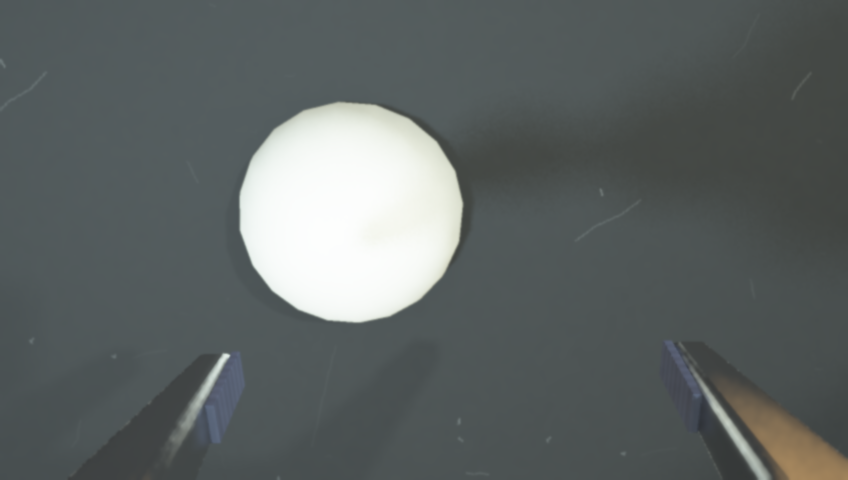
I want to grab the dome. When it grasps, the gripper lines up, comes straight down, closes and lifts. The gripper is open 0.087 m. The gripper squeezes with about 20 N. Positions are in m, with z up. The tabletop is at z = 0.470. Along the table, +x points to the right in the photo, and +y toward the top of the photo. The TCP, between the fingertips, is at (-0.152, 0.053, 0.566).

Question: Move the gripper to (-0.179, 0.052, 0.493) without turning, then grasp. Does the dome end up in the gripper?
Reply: No.
